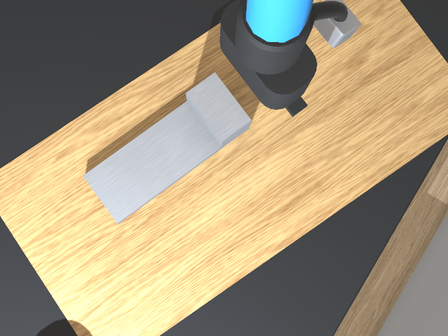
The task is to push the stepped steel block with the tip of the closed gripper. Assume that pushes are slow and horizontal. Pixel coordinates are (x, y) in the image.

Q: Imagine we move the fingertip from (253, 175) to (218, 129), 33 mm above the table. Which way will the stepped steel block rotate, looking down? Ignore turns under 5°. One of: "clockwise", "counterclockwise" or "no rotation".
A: counterclockwise
